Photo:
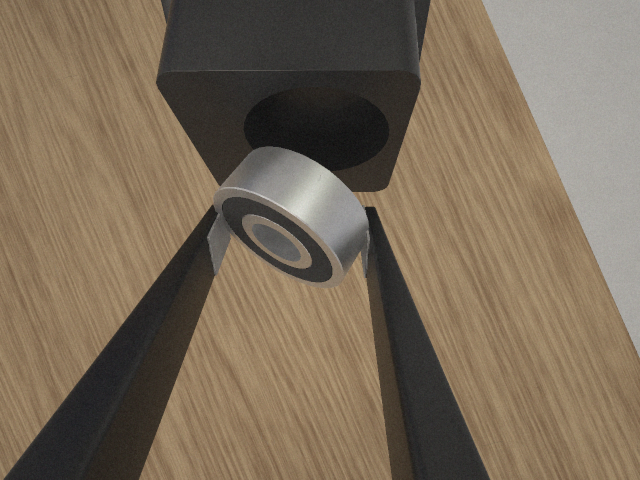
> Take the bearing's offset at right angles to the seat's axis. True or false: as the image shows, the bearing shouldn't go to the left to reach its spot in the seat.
True
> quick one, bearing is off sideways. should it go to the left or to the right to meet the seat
to the right
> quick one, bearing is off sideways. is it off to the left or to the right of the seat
to the left
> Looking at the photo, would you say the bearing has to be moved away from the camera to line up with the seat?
No
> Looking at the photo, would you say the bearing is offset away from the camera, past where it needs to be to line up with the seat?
Yes
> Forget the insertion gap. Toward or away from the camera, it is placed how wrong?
Too far away from the camera
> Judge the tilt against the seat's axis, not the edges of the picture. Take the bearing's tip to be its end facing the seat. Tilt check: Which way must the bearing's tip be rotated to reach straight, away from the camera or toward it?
The tip must be rotated 10° toward the camera.
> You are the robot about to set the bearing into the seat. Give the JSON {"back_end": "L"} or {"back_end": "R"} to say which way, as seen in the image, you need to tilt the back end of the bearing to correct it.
{"back_end": "R"}
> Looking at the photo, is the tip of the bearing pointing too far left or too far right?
It's pointing too far right.
